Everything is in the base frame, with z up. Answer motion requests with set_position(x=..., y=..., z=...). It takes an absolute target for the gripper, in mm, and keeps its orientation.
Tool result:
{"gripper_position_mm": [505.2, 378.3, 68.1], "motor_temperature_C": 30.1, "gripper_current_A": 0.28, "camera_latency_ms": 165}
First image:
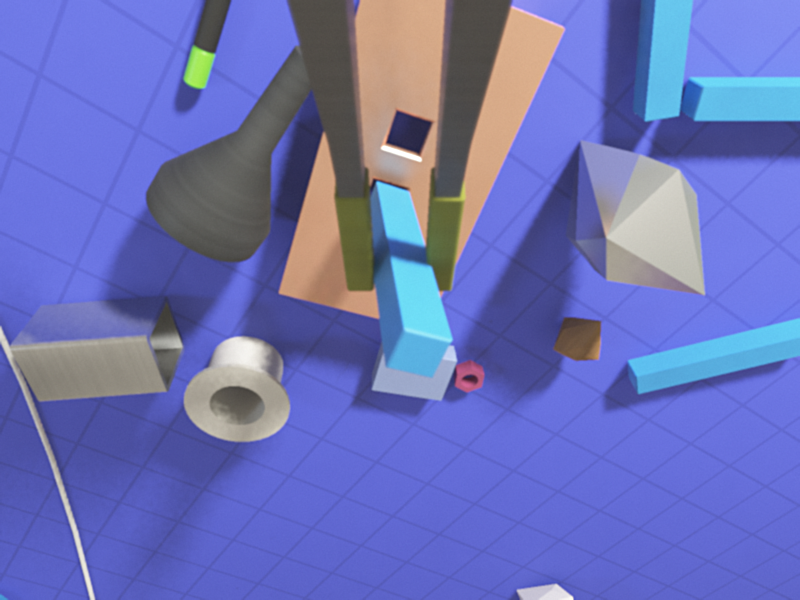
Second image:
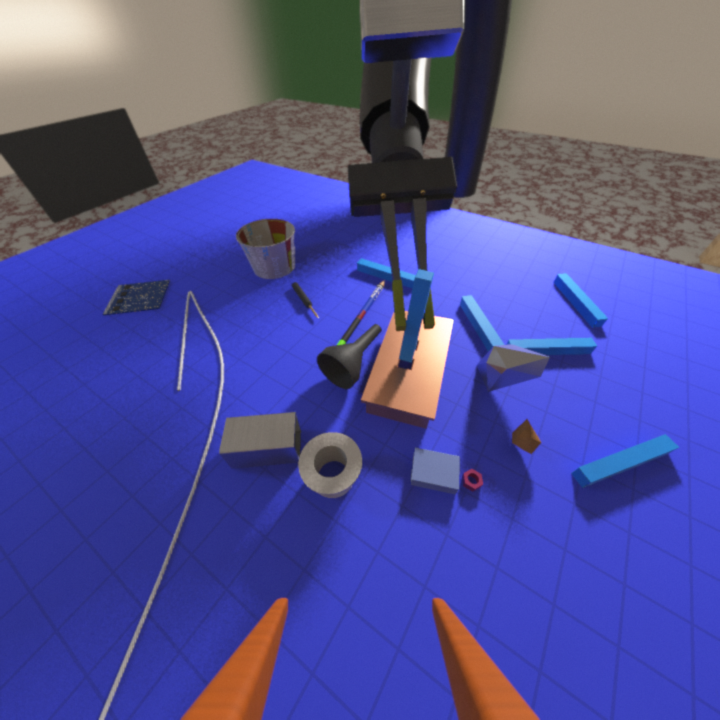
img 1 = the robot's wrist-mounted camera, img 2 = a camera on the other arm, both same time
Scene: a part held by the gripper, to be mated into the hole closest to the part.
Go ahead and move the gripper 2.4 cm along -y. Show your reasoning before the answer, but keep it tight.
Now at [505.2, 378.3, 68.1]
Move by [0.0, -24.0, 0.0]
x: 505.2 + 0.0 = 505.2
y: 378.3 - 24.0 = 354.3
z: 68.1 + 0.0 = 68.1
=> set_position(x=505.2, y=354.3, z=68.1)
